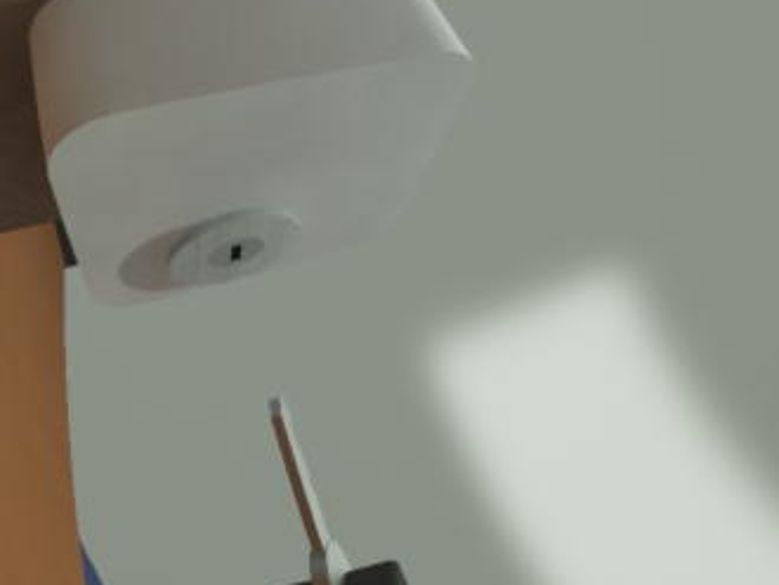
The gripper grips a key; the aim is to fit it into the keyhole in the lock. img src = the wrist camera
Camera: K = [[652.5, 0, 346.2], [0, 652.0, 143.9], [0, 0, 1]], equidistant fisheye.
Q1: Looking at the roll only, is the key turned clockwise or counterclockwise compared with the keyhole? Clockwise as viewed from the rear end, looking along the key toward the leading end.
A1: Counterclockwise
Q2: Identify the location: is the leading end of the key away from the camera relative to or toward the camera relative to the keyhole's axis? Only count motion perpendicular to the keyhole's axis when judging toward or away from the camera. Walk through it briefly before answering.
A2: Leading end at (275, 398), keyhole at (235, 252)
Gap along the axis ≈ 35.9 mm
Pushed straight in, it lands at (209, 216)
Its miss has a component of 42.7 px toward the camera
Scale that way ≈ 2.13 px/mm
Offset = 42.7 / 2.13 = 20.0 mm
So: Toward
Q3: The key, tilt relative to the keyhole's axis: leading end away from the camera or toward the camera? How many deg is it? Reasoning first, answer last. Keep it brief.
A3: If it were straight, the key would be seen about 80° from end-on
It's seen about 85° from end-on
Its rear end leans 85 - 80 = 5° away from the camera, so its leading end points toward the camera
So: Toward, 5°
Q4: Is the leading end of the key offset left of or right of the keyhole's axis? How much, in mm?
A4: Left, 2.6 mm
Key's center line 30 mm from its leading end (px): (329, 568)
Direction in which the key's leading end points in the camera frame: [-0.30, -0.86, 0.42]
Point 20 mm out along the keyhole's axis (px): (267, 338)
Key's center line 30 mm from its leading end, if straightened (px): (346, 565)
